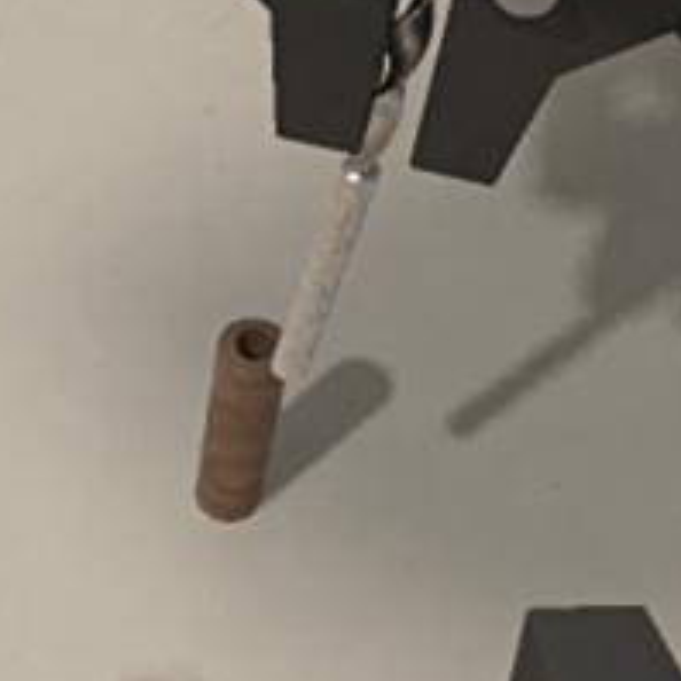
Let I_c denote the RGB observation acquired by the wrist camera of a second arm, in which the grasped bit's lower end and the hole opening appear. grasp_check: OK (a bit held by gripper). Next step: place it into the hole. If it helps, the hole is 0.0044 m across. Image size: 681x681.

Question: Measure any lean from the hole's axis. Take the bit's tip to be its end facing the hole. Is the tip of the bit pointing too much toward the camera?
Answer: Yes
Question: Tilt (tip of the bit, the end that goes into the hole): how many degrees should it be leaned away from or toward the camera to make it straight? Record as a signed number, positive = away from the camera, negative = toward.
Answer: 4°
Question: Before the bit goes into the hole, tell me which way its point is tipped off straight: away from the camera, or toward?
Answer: Toward
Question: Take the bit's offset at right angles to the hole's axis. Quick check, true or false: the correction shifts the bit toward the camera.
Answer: False
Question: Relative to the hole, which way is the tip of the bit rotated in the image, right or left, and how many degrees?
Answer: Left, 6 degrees
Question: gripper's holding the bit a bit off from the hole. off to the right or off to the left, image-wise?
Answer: to the right
